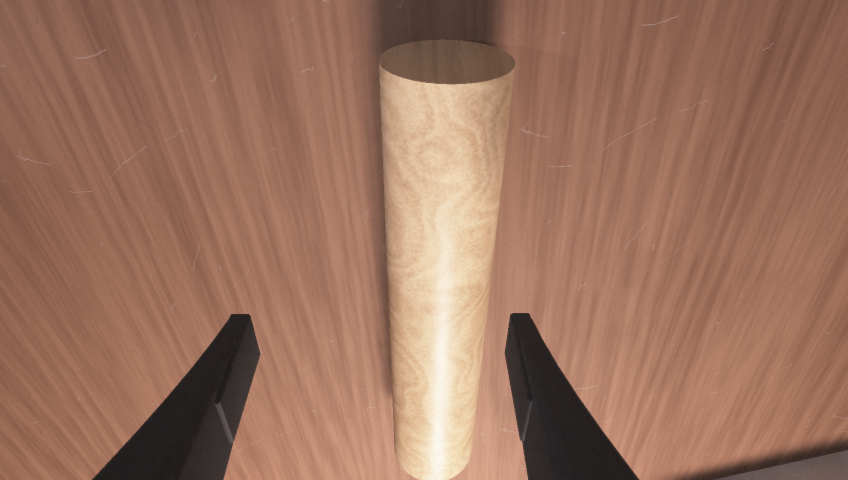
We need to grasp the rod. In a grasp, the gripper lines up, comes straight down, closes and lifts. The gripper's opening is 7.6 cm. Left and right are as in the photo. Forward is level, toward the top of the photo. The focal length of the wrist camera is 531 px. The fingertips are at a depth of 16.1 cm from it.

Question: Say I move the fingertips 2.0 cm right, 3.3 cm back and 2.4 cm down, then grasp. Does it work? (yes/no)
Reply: no

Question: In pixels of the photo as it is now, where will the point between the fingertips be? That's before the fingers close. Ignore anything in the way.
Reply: (443, 347)

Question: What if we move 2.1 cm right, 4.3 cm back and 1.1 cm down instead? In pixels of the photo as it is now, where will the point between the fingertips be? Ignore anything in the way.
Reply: (445, 391)

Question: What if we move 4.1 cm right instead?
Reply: (516, 332)
